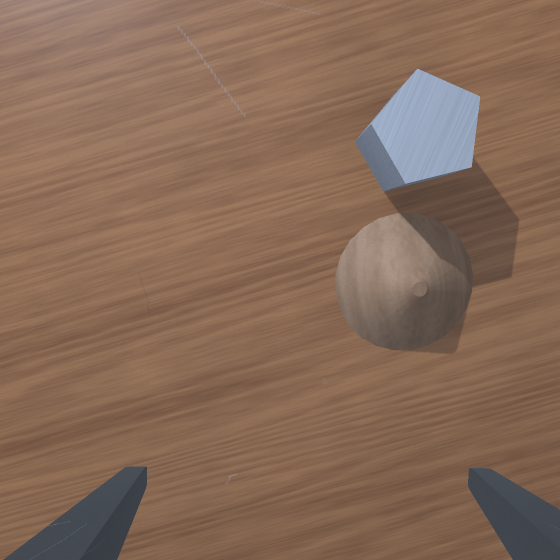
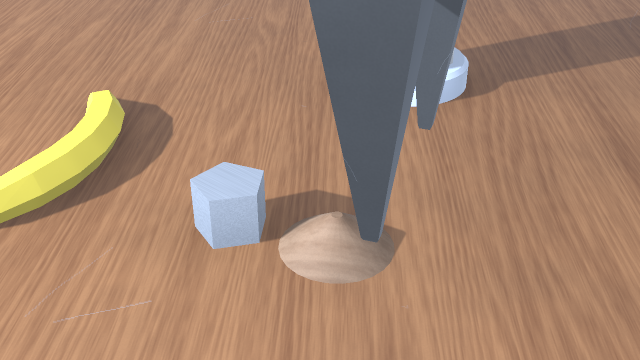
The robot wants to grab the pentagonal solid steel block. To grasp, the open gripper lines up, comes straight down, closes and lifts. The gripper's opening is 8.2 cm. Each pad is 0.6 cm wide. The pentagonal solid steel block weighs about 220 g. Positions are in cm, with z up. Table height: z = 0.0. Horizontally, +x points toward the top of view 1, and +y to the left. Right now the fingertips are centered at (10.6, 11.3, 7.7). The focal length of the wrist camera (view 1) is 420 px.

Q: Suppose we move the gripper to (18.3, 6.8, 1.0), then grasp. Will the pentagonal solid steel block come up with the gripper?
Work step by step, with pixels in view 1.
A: Open fingertips: (306, 191) and (513, 194)
Their height above the table: 1.0 cm
Way in: clear.
The fingers overlap it by 1.9 cm from their tips.
They meet a corner or a slope.
That's too steep for friction to hold.
Answer: No
